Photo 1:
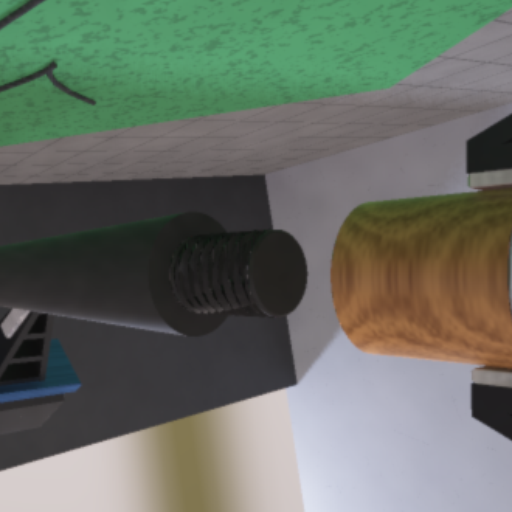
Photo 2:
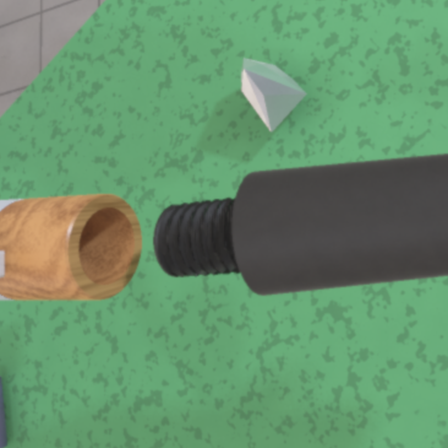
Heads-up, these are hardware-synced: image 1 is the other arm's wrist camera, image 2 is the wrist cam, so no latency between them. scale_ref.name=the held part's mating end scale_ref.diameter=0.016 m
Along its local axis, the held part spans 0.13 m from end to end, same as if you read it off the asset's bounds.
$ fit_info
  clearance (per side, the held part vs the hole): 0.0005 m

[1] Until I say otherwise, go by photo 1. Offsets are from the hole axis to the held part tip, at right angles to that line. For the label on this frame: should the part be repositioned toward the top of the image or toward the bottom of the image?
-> Bottom
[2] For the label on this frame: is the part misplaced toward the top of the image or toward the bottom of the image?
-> Top
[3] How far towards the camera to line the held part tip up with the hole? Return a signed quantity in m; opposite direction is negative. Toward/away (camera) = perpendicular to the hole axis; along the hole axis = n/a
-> 0.0005
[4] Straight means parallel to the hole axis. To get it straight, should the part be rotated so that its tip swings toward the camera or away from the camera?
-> Away from the camera
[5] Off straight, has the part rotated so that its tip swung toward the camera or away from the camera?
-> Toward the camera
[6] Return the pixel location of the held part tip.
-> (281, 273)
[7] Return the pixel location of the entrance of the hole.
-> (371, 277)
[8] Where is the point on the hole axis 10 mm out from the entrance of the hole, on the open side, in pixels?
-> (311, 277)
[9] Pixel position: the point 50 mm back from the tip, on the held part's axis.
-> (108, 275)
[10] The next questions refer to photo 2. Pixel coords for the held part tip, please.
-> (175, 240)
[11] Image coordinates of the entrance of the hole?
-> (108, 245)
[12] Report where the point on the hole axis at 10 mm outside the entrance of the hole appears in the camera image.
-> (147, 244)
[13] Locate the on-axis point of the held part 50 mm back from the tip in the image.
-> (403, 218)
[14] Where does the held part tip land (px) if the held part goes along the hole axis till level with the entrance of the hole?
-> (111, 243)
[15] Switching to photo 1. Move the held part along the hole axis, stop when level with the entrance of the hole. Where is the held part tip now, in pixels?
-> (373, 272)
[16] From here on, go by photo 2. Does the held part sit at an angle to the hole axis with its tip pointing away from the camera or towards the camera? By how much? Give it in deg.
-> away, 0.6°
